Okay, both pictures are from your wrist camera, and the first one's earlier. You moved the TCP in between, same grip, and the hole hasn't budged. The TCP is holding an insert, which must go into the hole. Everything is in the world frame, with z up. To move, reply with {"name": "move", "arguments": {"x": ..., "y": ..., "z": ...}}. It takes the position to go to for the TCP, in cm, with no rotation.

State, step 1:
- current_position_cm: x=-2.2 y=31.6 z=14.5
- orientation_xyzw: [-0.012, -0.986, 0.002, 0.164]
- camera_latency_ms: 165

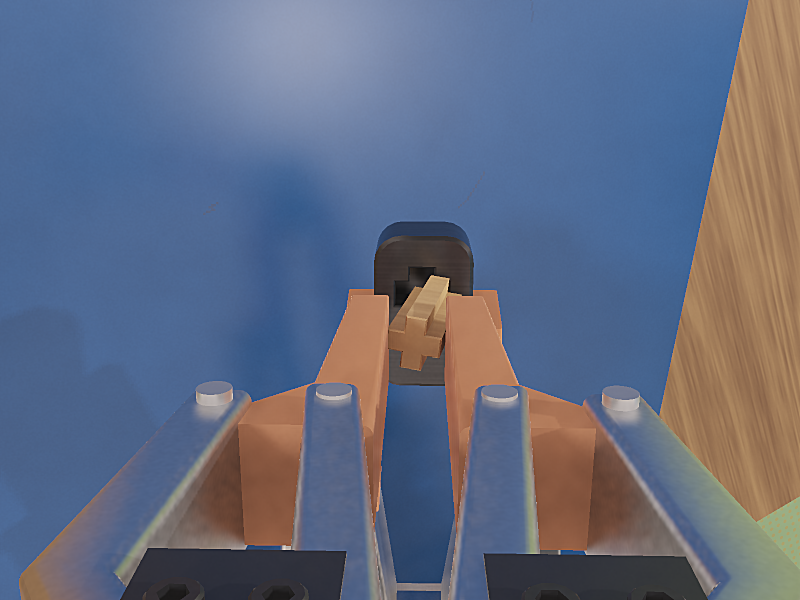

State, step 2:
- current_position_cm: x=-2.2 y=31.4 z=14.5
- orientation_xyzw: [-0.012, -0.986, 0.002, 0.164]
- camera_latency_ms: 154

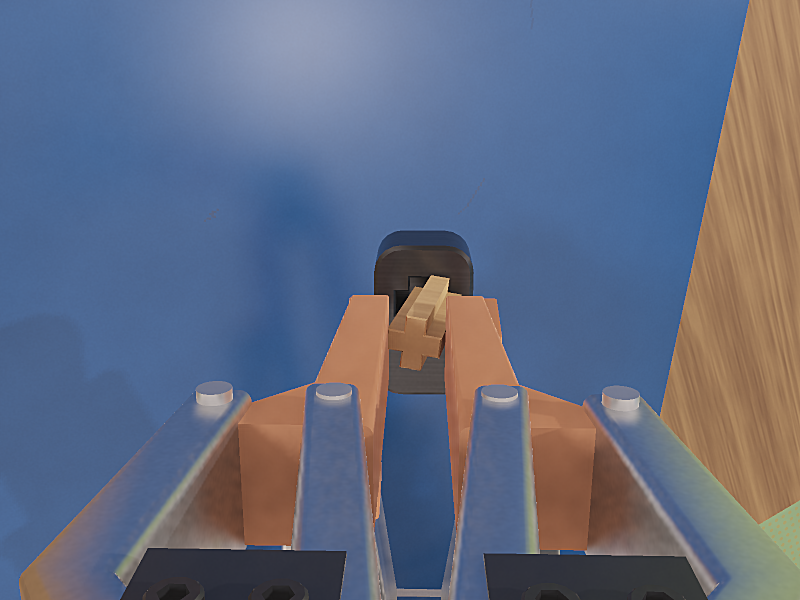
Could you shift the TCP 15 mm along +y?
{"name": "move", "arguments": {"x": -2.2, "y": 32.9, "z": 14.5}}

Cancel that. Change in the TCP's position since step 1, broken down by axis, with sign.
x=0.0 y=-0.2 z=0.0

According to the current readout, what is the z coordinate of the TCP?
14.5 cm
